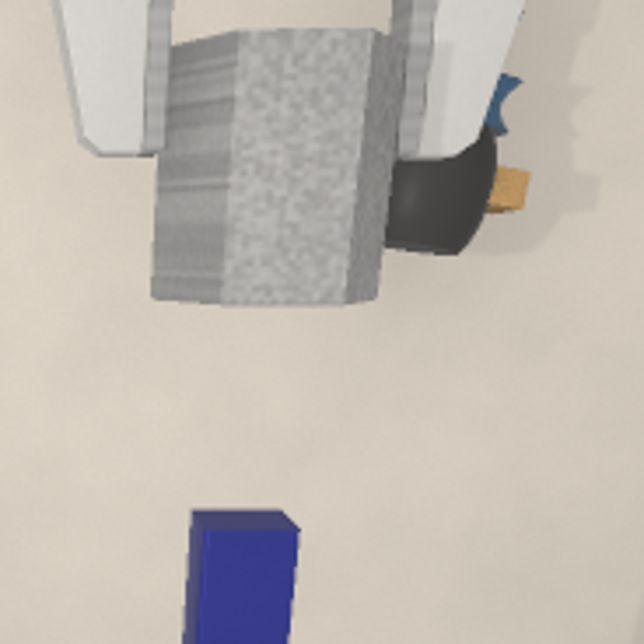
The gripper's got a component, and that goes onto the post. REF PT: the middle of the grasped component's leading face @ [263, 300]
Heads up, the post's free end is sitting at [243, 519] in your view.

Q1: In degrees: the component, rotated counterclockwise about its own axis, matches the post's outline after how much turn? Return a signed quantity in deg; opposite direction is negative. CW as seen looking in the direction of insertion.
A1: -28
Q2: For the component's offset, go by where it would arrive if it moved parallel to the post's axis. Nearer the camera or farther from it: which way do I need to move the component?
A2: Farther from it.
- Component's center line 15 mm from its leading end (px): [275, 155]
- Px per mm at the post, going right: 7.5
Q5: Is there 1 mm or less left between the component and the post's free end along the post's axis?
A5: No
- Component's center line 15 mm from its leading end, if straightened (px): [275, 155]
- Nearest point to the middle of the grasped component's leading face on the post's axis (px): [262, 293]
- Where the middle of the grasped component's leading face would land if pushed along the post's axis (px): [242, 547]
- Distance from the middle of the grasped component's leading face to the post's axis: 15.3 mm
